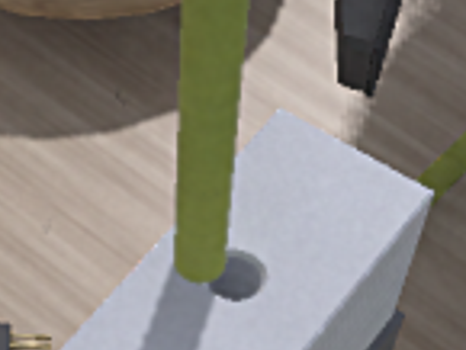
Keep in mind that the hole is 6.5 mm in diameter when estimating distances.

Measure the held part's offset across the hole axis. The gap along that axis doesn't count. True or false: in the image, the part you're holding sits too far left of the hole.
True

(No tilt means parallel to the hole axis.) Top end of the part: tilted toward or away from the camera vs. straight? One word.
toward

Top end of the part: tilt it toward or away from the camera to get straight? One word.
away

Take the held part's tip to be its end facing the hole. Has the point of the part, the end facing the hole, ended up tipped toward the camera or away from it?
Away from it

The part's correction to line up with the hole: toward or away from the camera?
Toward

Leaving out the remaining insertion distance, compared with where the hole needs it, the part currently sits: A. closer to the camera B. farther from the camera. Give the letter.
B

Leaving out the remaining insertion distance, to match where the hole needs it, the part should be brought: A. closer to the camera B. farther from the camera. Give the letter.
A

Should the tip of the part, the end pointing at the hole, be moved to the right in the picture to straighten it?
No
